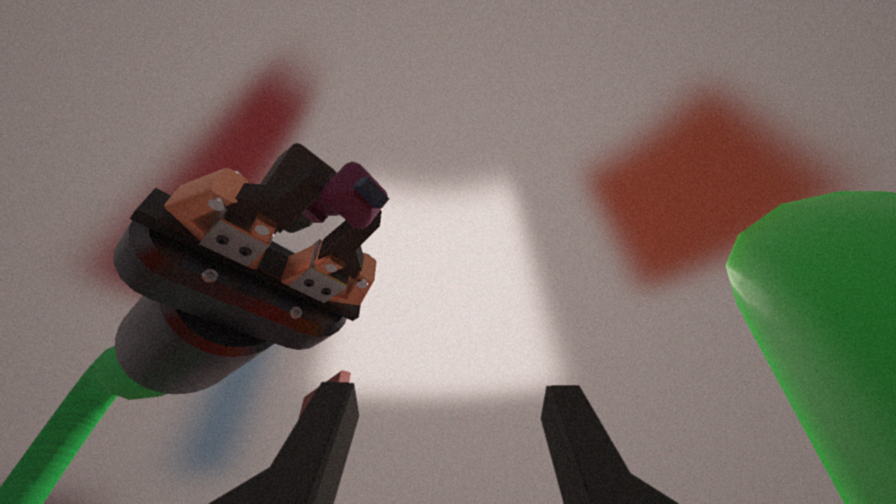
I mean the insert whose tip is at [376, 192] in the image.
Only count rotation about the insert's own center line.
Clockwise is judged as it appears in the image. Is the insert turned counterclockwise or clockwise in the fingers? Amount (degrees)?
clockwise, 9°
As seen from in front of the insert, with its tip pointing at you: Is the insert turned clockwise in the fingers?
yes
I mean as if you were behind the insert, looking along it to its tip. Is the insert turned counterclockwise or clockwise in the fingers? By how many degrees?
counterclockwise, 9°
